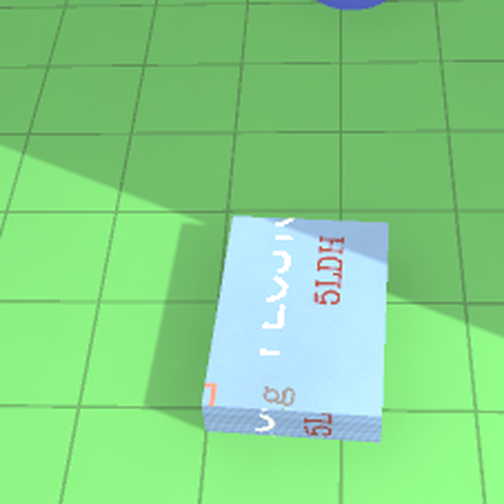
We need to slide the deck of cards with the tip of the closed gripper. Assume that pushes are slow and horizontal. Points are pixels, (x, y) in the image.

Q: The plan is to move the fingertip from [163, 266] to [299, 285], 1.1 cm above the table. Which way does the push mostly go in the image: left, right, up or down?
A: right

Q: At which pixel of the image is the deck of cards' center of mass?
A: [302, 321]

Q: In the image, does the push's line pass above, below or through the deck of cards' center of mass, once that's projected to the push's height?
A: Above it

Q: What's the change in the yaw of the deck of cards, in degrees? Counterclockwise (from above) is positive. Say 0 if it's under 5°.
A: -18
